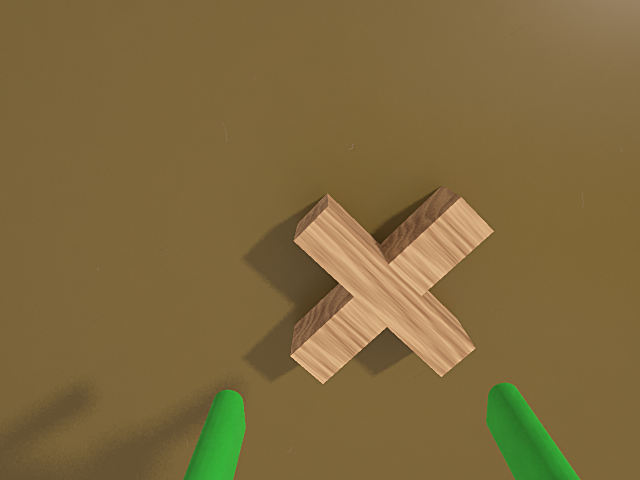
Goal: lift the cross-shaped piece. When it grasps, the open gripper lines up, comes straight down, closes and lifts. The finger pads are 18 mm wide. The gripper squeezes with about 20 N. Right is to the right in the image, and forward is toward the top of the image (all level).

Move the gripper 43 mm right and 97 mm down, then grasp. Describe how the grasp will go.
A finger hits the cross-shaped piece on the way in.
